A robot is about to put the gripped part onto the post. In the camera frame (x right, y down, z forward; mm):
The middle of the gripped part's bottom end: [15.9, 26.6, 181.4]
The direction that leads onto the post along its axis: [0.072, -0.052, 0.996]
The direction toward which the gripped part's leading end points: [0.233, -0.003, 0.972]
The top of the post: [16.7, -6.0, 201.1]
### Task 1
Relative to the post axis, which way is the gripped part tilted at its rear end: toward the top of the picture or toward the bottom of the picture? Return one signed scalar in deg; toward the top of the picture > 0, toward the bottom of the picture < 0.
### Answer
+3
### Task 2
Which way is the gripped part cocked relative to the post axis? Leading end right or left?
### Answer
right
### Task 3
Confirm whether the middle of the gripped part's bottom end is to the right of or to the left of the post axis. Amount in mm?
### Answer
0.8 mm right
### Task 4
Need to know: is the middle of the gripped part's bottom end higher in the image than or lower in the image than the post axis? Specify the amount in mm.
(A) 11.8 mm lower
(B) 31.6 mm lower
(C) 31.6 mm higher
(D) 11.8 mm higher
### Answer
B
